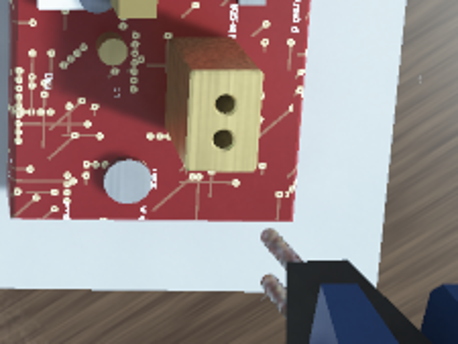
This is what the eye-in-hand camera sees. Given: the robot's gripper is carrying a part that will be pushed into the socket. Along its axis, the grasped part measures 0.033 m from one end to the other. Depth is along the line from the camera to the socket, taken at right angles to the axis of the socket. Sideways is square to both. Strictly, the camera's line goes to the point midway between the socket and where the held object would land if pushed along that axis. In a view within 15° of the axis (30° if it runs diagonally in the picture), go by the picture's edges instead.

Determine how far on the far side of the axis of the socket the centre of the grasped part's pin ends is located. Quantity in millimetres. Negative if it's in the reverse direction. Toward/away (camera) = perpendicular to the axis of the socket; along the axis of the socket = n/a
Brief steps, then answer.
Tip at (269, 259), socket at (224, 122)
Gap along the axis ≈ 21.8 mm
Pushed straight in, it lands at (208, 153)
Its miss has a component of 18.9 px away from the camera
Scale that way ≈ 6.89 px/mm
Offset = 18.9 / 6.89 = 2.7 mm
=> 2.7

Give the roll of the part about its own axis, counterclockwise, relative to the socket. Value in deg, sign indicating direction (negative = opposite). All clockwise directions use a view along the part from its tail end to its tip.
1

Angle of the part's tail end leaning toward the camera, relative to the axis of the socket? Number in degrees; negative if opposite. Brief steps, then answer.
Tip at (269, 259)
10 mm back along its center line: (314, 314)
If it were straight, that would be at (308, 327)
The difference has a component of 8.8 px toward the camera
At about 9.17 px/mm, that's 8.8 / 9.17 = 1.0 mm
Its tail end leans asin(1.0 / 10) = 6° that way, so its tip points away from the camera
=> 6

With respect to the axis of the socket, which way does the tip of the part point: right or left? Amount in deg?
left, 7°
